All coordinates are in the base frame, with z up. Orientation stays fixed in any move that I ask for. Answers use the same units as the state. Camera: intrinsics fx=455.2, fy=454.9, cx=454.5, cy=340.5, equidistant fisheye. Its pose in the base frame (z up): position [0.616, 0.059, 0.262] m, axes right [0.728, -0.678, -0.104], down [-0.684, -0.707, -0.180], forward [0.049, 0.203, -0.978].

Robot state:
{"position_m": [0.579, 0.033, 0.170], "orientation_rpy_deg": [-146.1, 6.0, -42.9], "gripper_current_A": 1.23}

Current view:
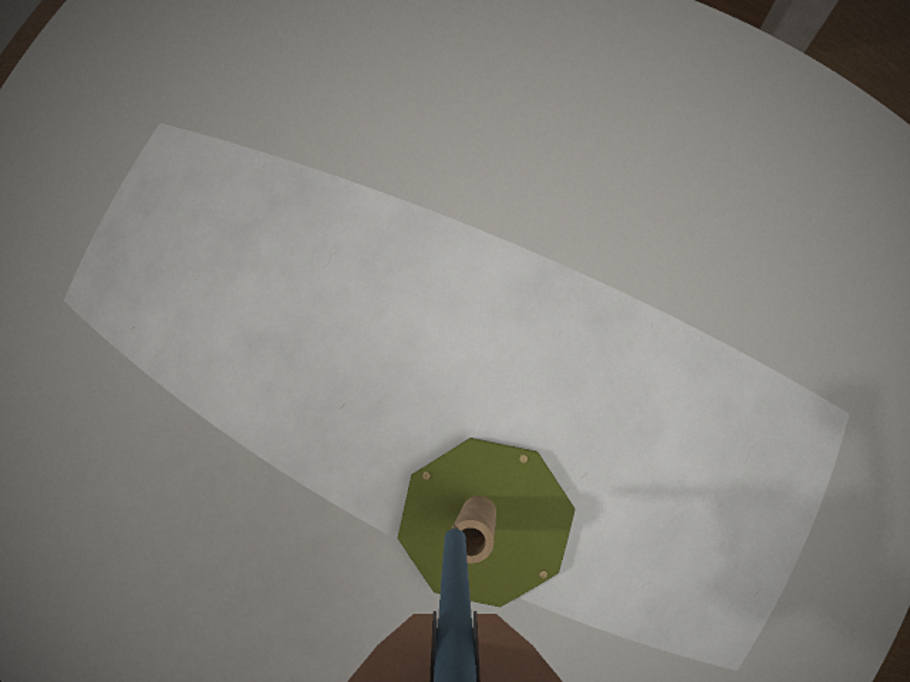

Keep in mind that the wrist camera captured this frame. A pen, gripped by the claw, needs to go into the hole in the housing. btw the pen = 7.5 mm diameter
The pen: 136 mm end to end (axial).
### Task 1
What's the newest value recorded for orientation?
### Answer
[-146.1, 6.0, -42.9]

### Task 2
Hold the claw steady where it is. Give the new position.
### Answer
[0.579, 0.033, 0.170]
